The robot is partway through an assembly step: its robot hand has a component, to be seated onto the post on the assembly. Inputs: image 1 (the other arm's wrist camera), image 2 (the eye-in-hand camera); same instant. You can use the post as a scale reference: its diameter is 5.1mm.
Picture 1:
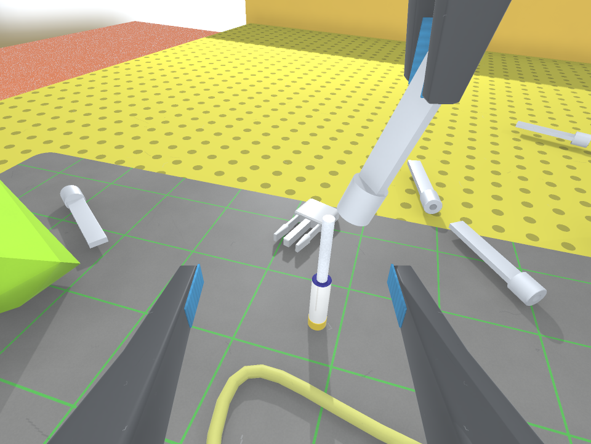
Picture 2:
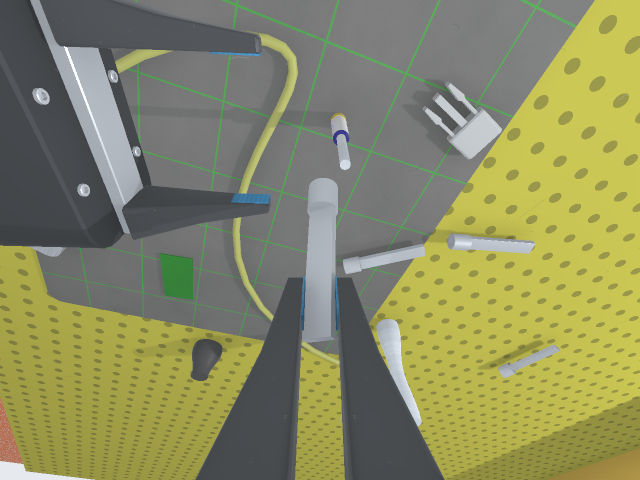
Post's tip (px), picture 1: [328, 218]
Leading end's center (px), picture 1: [353, 214]
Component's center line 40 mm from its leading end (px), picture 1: [412, 115]
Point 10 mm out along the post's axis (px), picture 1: [331, 198]
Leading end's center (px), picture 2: [323, 187]
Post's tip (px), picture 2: [345, 164]
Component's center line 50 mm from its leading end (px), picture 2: [320, 288]
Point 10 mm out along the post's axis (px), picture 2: [346, 174]
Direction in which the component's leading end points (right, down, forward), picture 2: [0.03, -0.83, 0.56]
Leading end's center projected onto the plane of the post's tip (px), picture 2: [323, 178]
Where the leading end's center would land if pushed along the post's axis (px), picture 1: [349, 235]
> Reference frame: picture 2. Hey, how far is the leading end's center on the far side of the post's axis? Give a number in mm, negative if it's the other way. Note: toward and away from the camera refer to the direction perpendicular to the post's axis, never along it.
5.7
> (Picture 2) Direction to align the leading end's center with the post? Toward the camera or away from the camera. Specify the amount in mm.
Toward, 5.7 mm
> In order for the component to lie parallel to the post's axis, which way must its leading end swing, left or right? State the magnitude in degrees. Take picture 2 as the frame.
Left, 4°
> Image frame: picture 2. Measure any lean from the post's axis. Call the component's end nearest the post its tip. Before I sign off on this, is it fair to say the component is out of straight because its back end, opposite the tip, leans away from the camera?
Yes
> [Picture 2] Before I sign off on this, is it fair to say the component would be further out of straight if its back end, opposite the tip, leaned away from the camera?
Yes
